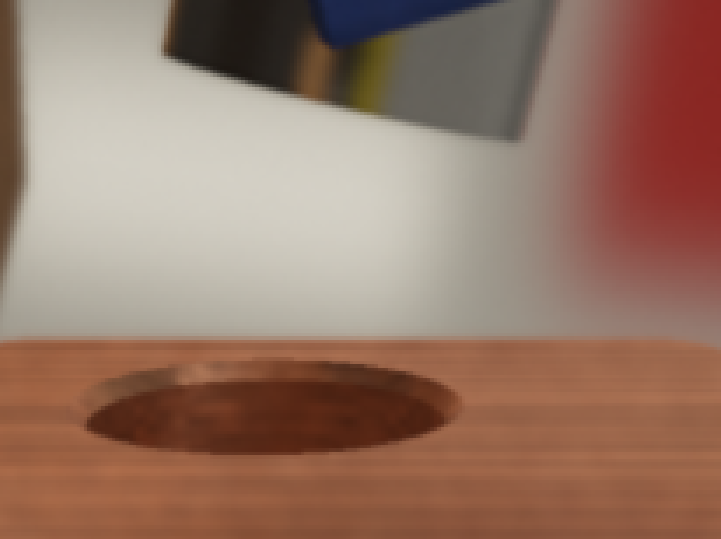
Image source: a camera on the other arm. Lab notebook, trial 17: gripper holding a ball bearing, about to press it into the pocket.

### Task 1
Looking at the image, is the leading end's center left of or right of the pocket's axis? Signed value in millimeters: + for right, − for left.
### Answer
5
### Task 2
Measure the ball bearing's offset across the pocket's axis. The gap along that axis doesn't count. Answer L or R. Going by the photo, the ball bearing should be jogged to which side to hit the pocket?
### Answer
L
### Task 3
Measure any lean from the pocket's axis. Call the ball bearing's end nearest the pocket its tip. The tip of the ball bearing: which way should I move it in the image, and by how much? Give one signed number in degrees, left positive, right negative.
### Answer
-13.1°
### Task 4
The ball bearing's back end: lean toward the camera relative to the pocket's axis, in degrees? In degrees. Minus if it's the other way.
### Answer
0.7
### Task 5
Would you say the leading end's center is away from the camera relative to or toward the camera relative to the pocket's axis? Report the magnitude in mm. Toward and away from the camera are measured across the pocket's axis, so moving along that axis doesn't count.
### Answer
0 mm
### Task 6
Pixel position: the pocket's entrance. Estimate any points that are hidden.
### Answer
(265, 401)
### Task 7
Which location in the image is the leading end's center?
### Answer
(343, 96)
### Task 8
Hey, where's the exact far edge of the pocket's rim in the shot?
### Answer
(269, 362)
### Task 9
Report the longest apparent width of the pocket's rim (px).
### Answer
360 px
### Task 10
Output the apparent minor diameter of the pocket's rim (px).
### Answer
87 px
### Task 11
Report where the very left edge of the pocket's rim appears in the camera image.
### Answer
(86, 402)
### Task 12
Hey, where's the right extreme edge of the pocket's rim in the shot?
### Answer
(444, 400)
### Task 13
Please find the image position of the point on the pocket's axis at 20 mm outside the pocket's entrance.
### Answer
(261, 60)
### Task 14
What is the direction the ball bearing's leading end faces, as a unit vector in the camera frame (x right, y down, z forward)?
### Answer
[-0.22, 0.92, 0.33]
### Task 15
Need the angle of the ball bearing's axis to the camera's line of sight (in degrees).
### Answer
86.5 degrees
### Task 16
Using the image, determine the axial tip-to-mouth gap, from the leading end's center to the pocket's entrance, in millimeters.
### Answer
18 mm
